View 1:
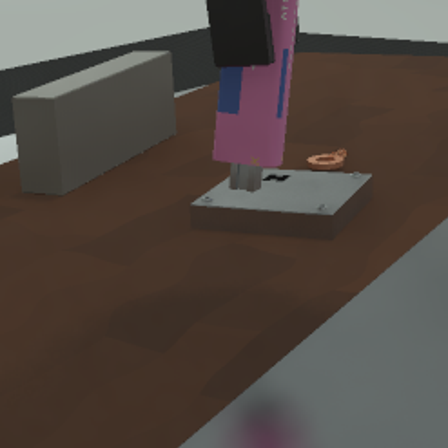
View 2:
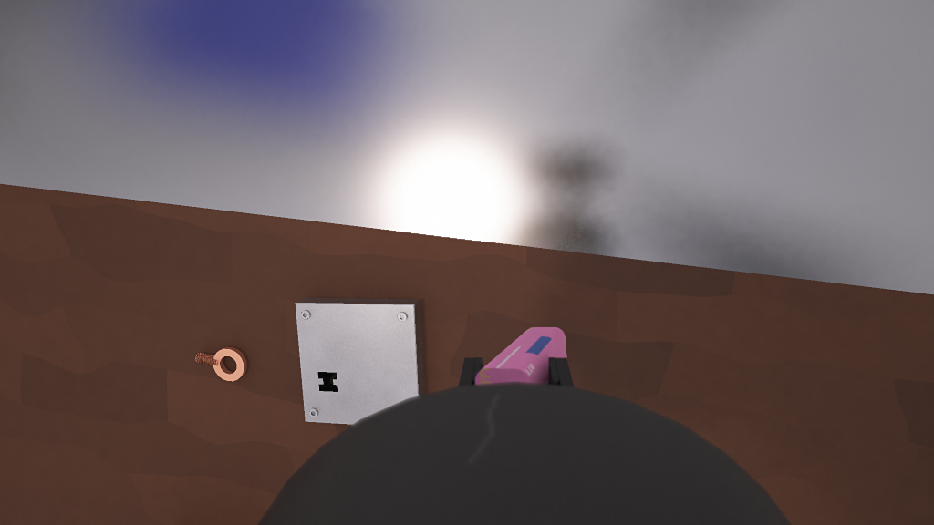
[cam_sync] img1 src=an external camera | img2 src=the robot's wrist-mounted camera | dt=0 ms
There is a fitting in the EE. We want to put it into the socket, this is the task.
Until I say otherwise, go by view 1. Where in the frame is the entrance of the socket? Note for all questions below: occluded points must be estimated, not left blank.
[276, 178]
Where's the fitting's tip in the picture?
[244, 189]
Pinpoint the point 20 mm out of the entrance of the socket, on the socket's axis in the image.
[274, 132]
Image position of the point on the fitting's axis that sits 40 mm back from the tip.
[256, 68]
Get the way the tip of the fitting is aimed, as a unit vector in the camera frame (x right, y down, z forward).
[-0.08, 0.98, 0.17]
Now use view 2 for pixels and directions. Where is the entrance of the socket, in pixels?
[328, 381]
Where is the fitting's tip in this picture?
[550, 350]
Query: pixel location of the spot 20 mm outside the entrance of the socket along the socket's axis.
[308, 399]
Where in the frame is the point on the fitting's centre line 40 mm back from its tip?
[525, 381]
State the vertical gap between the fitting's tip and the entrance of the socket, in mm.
27.2 mm
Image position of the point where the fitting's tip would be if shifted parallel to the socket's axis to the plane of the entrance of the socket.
[552, 329]
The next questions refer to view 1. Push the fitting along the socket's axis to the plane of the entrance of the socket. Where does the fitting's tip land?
[248, 265]
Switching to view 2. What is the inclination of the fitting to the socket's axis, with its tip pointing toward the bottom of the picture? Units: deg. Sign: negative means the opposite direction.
5
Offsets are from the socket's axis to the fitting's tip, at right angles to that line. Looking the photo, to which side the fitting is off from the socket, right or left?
Right
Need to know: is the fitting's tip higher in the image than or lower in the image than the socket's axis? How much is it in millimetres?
Higher, 31.2 mm
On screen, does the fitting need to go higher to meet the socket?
No
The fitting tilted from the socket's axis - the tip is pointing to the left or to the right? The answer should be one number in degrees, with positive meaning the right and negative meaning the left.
10
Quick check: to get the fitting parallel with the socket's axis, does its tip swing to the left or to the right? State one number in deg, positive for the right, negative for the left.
-10
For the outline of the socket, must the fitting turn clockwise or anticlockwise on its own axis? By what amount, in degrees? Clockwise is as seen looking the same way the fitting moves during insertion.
Clockwise, 4 degrees
